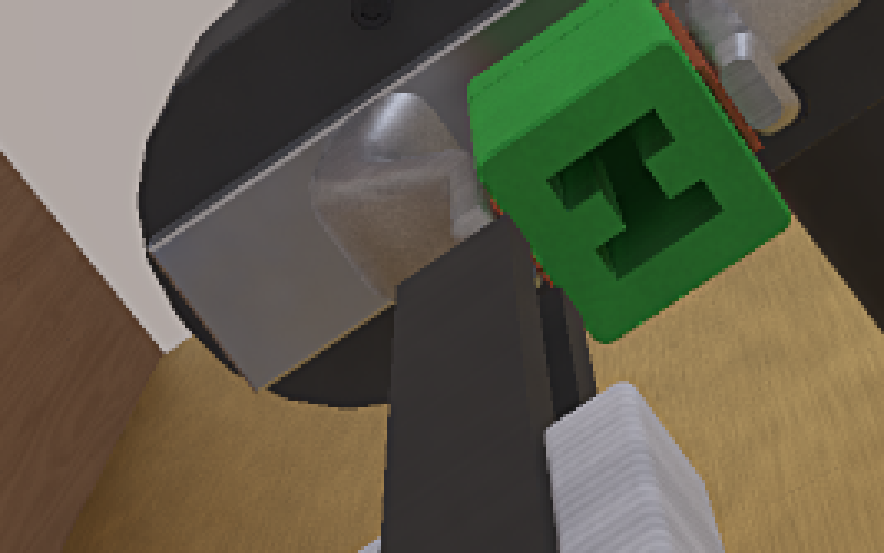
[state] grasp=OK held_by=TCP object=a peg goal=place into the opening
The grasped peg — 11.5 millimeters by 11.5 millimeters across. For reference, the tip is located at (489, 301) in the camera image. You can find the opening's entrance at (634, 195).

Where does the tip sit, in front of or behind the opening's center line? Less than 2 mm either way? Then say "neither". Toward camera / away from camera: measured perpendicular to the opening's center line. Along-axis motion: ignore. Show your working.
Tip at (489, 301), opening at (634, 195)
Gap along the axis ≈ 10.7 mm
Pushed straight in, it lands at (484, 260)
Its miss has a component of 27.9 px away from the viewer
Scale that way ≈ 10.54 px/mm
Offset = 27.9 / 10.54 = 2.6 mm
Answer: Behind
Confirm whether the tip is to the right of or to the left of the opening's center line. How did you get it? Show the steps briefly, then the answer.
Tip at (489, 301), opening at (634, 195)
Gap along the axis ≈ 10.7 mm
Pushed straight in, it lands at (484, 260)
Its miss has a component of 161.4 px to the left
Scale that way ≈ 11.03 px/mm
Offset = 161.4 / 11.03 = 14.6 mm
Answer: Left
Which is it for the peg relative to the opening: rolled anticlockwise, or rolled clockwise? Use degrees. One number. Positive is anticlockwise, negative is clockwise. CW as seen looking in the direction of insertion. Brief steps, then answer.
Across its tip, its midline runs from (434, 337) to (545, 264)
Matched to the opening, that would run from (434, 337) to (545, 264)
So it's rolled about 0°
Answer: 0
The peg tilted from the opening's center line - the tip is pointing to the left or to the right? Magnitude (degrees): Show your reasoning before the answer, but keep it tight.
Tip at (489, 301)
30 mm back along its center line: (500, 449)
If it were straight, that would be at (507, 447)
The difference has a component of 7.3 px to the left
At about 14.12 px/mm, that's 7.3 / 14.12 = 0.5 mm
Its back end leans asin(0.5 / 30) = 1° that way, so its tip points to the right
Answer: Right, 1°
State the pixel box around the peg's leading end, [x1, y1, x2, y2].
[398, 219, 580, 381]
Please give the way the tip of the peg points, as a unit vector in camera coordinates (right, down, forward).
[-0.01, -0.20, 0.98]
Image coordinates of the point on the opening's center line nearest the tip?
(649, 232)
